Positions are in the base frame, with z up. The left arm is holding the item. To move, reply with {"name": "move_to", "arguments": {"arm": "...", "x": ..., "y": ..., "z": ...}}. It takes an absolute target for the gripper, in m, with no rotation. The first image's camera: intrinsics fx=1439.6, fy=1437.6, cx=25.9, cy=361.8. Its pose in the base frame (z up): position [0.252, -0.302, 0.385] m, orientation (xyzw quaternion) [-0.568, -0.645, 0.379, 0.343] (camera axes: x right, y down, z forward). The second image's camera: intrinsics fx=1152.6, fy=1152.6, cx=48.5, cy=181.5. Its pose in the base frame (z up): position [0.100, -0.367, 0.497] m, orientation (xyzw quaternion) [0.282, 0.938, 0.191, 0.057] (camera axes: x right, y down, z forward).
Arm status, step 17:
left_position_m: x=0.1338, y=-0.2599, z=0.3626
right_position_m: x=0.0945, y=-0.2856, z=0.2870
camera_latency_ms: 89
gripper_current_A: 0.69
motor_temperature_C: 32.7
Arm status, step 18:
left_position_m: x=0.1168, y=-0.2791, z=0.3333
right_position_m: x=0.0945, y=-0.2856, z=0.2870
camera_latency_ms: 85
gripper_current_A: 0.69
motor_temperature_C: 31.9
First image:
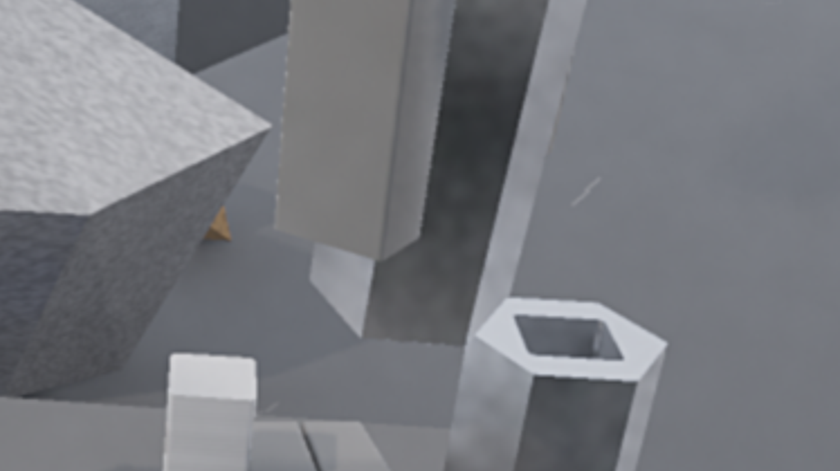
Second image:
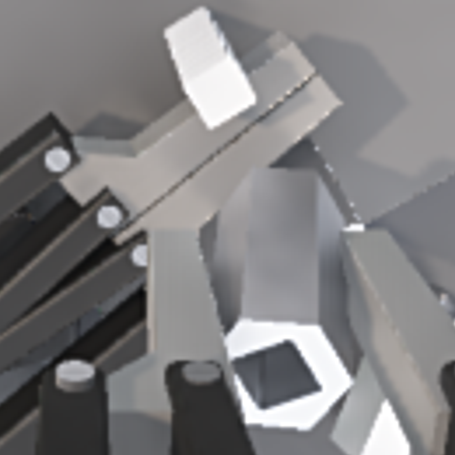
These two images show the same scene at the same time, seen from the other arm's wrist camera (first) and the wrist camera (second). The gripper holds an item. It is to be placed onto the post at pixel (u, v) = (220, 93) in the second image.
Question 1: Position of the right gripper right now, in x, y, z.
x=0.0945, y=-0.2856, z=0.2870
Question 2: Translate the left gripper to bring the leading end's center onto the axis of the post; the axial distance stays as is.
{"name": "move_to", "arguments": {"arm": "left", "x": 0.1154, "y": -0.2986, "z": 0.3333}}
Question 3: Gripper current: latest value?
0.69 A
